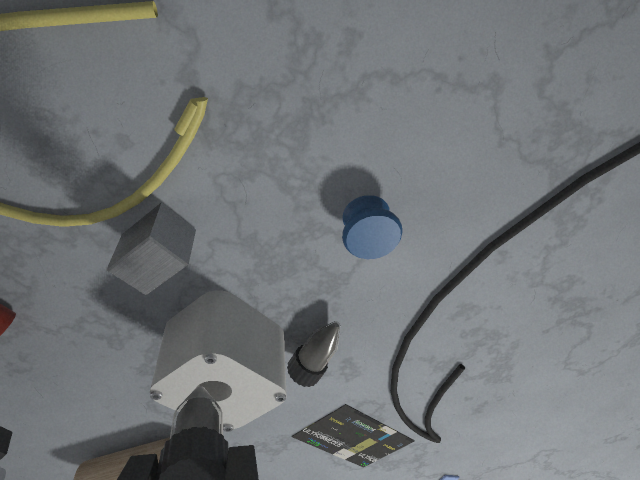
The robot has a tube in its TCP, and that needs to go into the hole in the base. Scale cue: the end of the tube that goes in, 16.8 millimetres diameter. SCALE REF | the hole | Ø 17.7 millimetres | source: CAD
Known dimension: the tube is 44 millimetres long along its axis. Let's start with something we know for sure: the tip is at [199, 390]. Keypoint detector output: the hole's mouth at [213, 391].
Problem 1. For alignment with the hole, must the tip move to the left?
no

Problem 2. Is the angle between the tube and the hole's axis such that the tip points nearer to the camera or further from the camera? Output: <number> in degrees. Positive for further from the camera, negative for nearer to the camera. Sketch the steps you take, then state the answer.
If it were straight, the tube would be seen about 57° from end-on
It's seen about 36° from end-on
Its tail end leans 57 - 36 = 21° nearer to the camera, so its tip points further from the camera
Answer: +21

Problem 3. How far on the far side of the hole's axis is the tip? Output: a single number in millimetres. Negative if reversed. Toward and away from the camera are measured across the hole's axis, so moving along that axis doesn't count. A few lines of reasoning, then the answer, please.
Tip at [199, 390], hole at [213, 391]
Gap along the axis ≈ 24.9 mm
Pushed straight in, it lands at [206, 339]
Its miss has a component of 52.0 px nearer to the camera
Scale that way ≈ 1.34 px/mm
Offset = 52.0 / 1.34 = 38.8 mm
Answer: -38.8

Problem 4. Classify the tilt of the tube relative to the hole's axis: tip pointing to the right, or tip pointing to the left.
left

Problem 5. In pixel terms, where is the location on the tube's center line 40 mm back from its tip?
[194, 475]

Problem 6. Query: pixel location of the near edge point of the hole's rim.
[214, 380]

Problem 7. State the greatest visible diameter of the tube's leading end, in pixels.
11 px

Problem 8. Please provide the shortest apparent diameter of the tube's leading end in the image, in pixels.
9 px

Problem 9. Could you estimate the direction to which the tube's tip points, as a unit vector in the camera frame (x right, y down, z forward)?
[-0.22, -0.29, 0.93]

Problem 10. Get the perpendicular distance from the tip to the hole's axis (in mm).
39.1 mm

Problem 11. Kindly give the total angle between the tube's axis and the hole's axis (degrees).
21°
